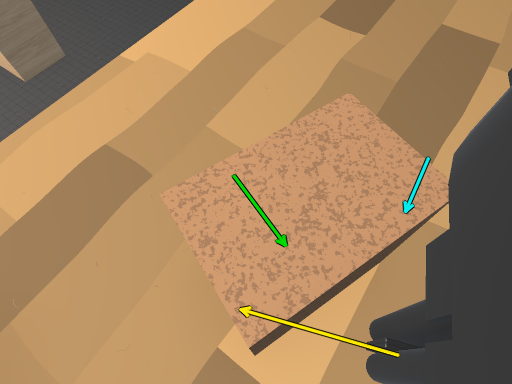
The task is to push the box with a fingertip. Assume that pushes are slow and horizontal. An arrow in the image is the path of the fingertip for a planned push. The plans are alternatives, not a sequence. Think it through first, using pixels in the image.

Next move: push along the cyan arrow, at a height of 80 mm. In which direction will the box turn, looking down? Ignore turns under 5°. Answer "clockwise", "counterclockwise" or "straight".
Center of mass: (297, 236)
Path: (428, 158) to (405, 211)
Looking along the push, its line passes 39 mm left of the center of mass.
Pushing on the left turns it clockwise.
Answer: clockwise

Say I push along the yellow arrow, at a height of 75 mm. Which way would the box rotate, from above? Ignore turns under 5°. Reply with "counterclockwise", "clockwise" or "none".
Center of mass: (297, 236)
Path: (397, 355) to (241, 309)
Looking along the push, its line passes 47 mm left of the center of mass.
Pushing on the left turns it clockwise.
Answer: clockwise
